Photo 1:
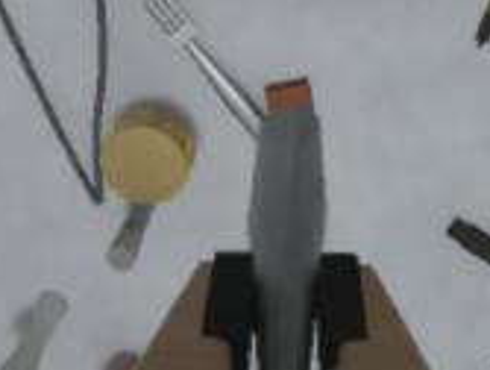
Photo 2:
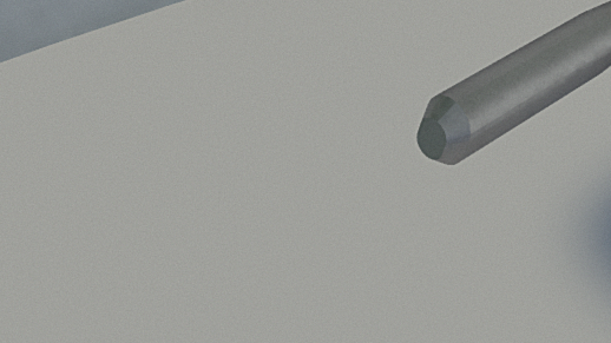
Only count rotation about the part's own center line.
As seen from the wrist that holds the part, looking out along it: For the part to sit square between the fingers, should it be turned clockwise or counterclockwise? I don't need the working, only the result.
clockwise

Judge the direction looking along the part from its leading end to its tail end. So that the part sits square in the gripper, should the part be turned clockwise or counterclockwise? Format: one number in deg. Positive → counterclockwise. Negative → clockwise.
24.4
